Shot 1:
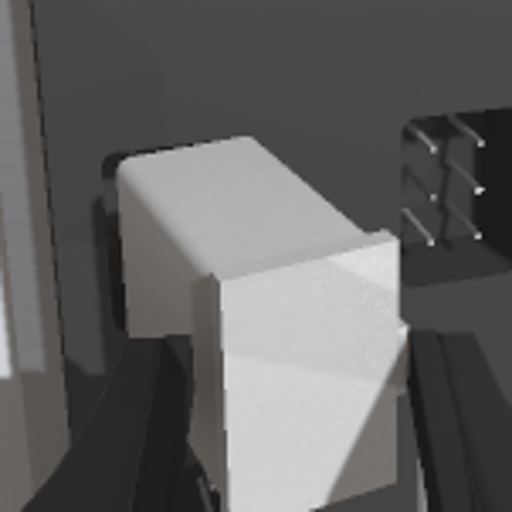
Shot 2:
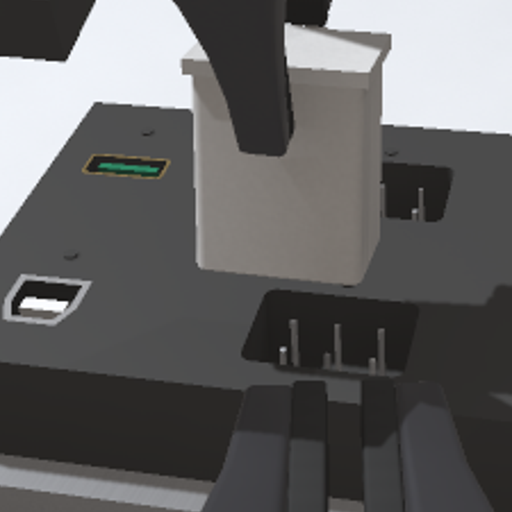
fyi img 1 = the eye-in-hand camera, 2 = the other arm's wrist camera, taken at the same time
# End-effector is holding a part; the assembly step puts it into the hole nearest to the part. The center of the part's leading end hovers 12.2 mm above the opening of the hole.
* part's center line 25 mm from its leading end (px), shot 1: x=298, y=370
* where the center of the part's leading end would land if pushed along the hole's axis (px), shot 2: x=295, y=327
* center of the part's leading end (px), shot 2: x=290, y=252
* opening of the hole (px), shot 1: x=175, y=237
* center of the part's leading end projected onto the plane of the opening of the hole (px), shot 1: x=172, y=195
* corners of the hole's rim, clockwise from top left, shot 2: x=266, y=288, x=421, y=303, x=403, y=378, x=237, y=359

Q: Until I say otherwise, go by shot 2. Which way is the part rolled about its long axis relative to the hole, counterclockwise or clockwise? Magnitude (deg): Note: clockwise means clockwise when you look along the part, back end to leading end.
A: 0°

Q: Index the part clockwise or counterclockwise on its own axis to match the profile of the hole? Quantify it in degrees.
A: 0°

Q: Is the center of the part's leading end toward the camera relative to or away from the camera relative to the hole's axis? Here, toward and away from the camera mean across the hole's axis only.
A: away

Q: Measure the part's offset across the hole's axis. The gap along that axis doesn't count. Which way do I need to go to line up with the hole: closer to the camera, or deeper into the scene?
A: Closer to the camera.
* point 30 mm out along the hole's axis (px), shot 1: x=231, y=384

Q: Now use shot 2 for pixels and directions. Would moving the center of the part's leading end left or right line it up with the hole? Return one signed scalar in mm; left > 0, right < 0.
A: -5

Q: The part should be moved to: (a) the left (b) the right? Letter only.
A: b
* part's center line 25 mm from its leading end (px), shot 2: x=289, y=69

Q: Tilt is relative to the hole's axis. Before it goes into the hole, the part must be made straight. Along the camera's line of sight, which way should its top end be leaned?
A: Toward the camera

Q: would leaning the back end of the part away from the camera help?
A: no
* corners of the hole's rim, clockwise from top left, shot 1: x=100, y=154, x=238, y=138, x=244, y=313, x=114, y=333

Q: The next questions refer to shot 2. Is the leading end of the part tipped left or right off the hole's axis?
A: left

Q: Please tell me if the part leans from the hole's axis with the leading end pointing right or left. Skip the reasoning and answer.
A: left
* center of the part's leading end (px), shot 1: x=192, y=244
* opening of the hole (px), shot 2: x=331, y=331
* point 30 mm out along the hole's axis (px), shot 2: x=322, y=137
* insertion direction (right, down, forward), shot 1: [-0.26, -0.29, 0.92]
